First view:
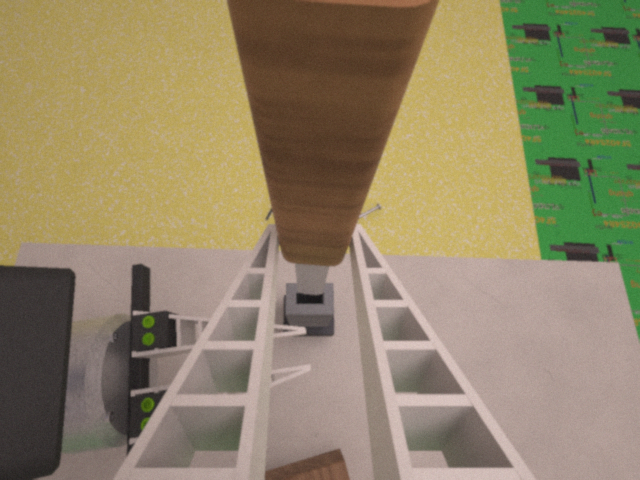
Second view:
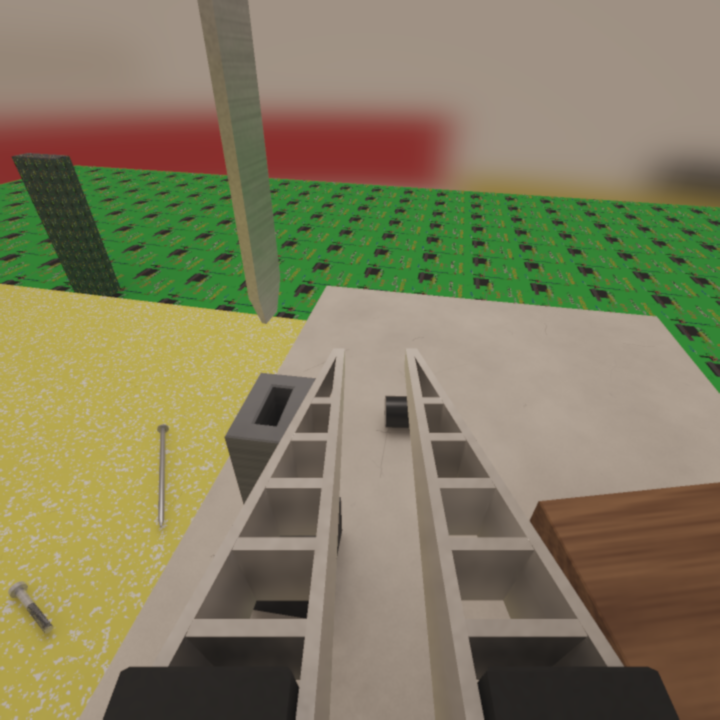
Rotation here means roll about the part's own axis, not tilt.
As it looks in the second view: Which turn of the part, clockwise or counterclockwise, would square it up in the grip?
Counterclockwise
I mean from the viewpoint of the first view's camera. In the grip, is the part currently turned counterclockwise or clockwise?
Clockwise
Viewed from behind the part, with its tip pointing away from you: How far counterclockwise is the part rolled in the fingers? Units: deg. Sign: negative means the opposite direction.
-5
